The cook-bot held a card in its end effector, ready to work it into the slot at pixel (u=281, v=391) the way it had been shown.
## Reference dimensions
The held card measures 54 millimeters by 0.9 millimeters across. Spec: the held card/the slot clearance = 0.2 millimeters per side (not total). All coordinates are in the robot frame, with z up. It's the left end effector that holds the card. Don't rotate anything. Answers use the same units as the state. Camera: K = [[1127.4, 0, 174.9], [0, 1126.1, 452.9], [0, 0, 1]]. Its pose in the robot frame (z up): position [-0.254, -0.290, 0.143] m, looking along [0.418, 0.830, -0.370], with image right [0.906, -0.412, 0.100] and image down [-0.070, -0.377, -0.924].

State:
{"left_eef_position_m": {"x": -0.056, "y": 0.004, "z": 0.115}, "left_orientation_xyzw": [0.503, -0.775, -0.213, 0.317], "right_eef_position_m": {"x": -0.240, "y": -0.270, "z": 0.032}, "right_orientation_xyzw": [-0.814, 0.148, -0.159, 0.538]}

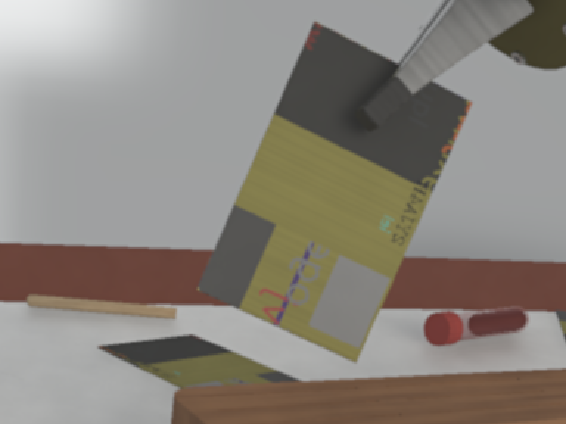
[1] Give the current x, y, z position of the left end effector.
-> {"x": -0.056, "y": 0.004, "z": 0.115}

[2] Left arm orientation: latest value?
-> [0.503, -0.775, -0.213, 0.317]
